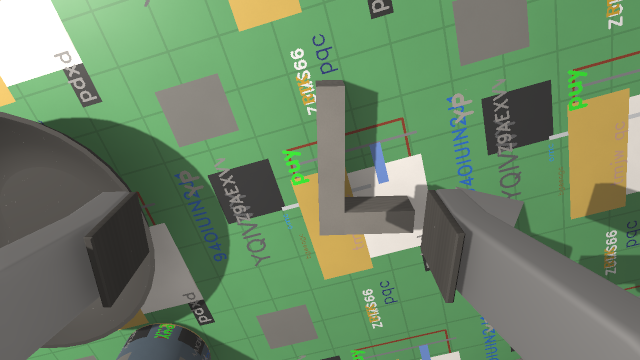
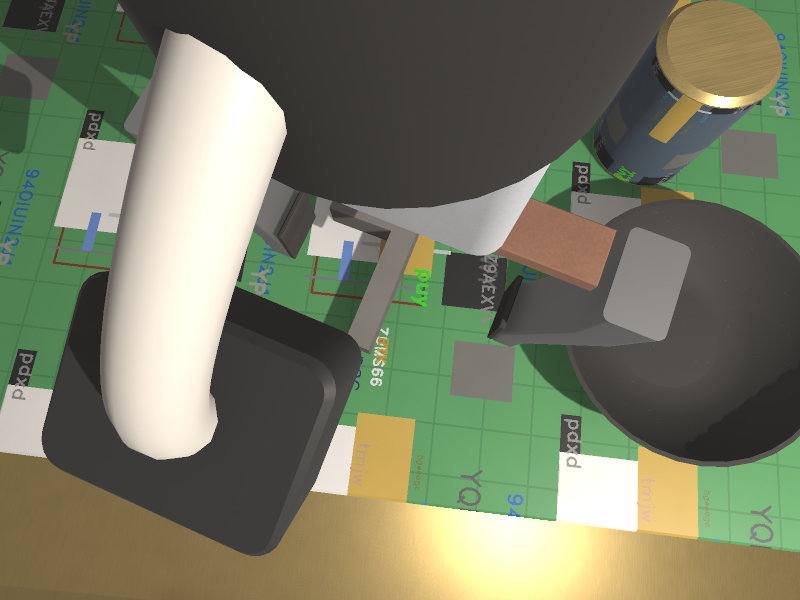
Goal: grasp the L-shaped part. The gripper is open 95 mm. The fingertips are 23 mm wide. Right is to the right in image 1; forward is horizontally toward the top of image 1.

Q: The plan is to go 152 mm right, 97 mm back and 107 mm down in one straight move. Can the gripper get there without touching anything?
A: Yes
